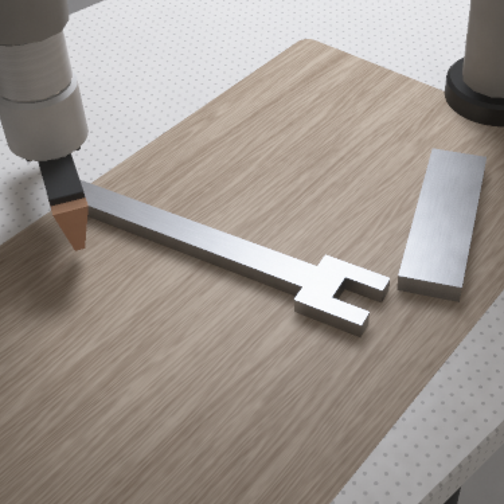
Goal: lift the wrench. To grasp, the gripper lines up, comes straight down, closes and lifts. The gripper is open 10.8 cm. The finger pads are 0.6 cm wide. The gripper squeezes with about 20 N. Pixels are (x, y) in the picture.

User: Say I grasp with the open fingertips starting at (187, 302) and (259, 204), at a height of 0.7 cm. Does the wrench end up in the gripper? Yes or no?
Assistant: Yes
